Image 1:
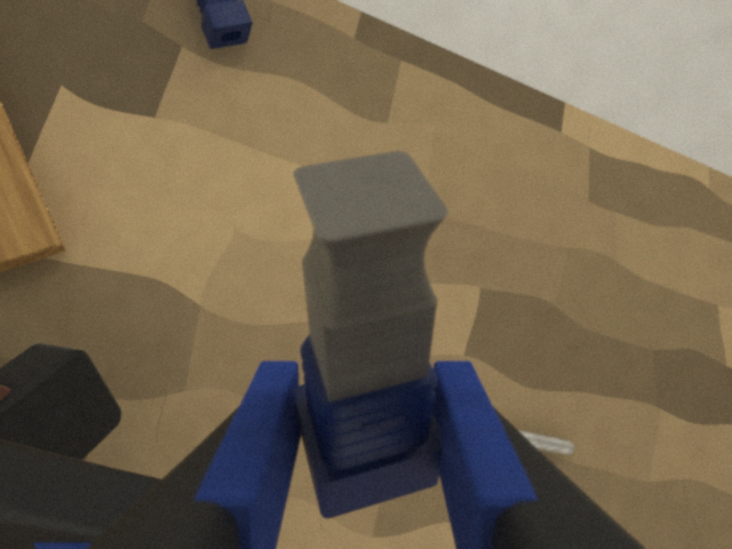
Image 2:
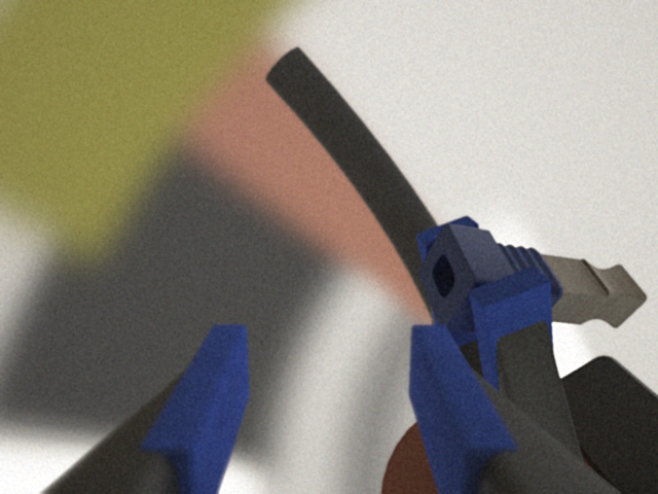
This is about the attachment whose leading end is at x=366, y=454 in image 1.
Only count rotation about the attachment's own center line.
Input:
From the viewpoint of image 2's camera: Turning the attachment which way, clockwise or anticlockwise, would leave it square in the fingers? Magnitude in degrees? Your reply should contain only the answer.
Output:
Anticlockwise, 17 degrees
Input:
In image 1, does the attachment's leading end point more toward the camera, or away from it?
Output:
Away
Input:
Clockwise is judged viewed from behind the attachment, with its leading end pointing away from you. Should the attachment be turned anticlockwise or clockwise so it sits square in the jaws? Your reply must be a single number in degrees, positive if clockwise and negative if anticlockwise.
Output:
+17
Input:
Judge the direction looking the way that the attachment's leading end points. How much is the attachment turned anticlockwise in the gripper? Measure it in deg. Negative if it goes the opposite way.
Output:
+17
